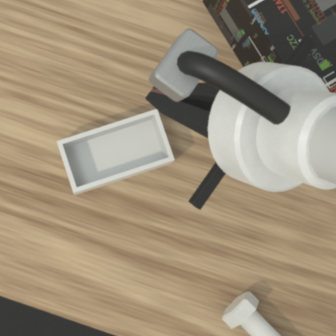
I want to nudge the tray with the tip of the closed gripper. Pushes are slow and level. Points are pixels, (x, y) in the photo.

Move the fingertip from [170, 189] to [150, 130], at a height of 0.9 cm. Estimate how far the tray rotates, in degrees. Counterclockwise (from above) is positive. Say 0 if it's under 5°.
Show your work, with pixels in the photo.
In the photo, it goes mostly up.
The center of mass is at [114, 153].
The push's line passes right of the center of mass.
Pushing up, right of the center of mass, turns it counterclockwise.
Answer: 37
